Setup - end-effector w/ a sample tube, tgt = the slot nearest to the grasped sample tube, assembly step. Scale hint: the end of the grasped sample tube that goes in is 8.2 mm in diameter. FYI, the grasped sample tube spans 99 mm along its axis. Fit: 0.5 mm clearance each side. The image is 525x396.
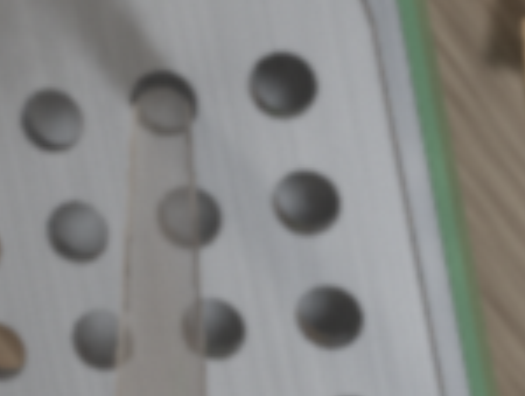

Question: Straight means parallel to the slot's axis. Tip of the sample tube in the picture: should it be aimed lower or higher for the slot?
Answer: lower
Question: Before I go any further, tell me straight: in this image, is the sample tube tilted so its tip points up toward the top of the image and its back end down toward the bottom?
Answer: Yes
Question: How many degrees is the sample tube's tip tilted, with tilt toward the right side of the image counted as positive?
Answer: -12.7°
